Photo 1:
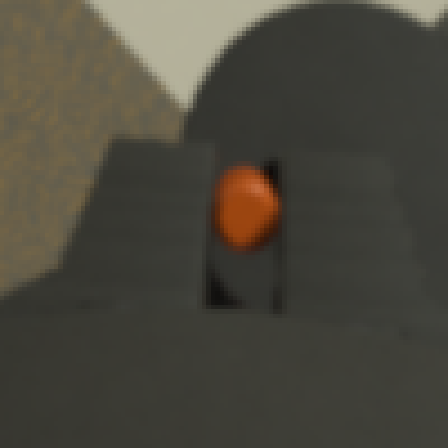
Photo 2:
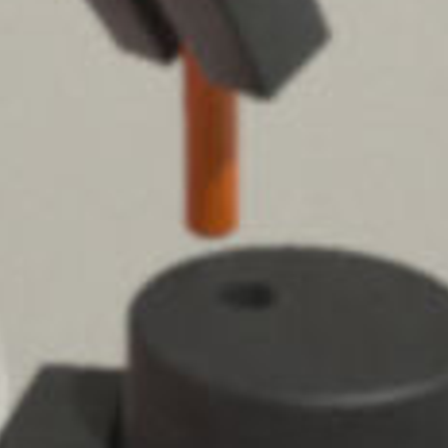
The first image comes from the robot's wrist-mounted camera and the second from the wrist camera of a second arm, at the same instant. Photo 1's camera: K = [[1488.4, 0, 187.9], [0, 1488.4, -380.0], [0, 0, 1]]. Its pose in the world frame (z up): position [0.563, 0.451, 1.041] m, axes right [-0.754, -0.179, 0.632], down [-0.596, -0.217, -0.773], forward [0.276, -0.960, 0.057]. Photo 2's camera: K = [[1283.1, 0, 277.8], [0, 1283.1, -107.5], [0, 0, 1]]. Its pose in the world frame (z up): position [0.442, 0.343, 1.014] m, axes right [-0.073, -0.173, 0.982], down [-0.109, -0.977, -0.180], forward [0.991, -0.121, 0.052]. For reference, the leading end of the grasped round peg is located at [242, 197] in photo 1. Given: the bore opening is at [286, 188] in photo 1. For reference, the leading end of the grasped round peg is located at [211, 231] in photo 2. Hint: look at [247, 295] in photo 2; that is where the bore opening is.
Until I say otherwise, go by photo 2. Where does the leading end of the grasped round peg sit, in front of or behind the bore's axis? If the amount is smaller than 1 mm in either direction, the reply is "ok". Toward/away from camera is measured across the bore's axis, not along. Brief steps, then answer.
Tip at [211, 231], bore at [247, 295]
Gap along the axis ≈ 5.4 mm
Pushed straight in, it lands at [209, 282]
Its miss has a component of 10.7 px away from the viewer
Scale that way ≈ 4.18 px/mm
Offset = 10.7 / 4.18 = 2.6 mm
Answer: behind
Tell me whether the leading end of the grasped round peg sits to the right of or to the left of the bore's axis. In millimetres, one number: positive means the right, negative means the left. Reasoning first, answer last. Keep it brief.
Tip at [211, 231], bore at [247, 295]
Gap along the axis ≈ 5.4 mm
Pushed straight in, it lands at [209, 282]
Its miss has a component of 39.1 px to the left
Scale that way ≈ 10.1 px/mm
Offset = 39.1 / 10.1 = 3.9 mm
Answer: -3.9
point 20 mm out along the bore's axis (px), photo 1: [292, 181]
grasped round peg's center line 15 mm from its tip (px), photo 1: [244, 207]
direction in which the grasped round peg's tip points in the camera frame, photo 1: [0.02, 0.31, 0.95]
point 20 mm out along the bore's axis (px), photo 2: [257, 96]
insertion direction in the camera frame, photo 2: [-0.05, 0.99, 0.11]
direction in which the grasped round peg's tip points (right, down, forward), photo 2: [0.00, 0.99, 0.17]
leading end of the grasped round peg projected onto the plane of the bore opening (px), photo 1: [242, 198]
